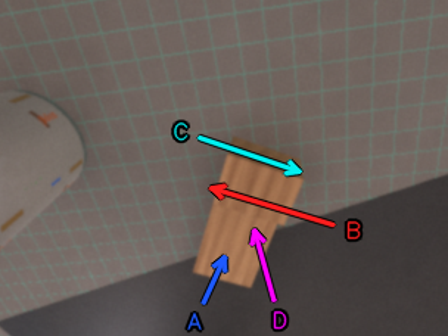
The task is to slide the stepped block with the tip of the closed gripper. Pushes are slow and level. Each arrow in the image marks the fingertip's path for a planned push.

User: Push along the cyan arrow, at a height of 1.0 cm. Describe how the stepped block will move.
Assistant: It slides, and turns clockwise by about 45° (seen from above).
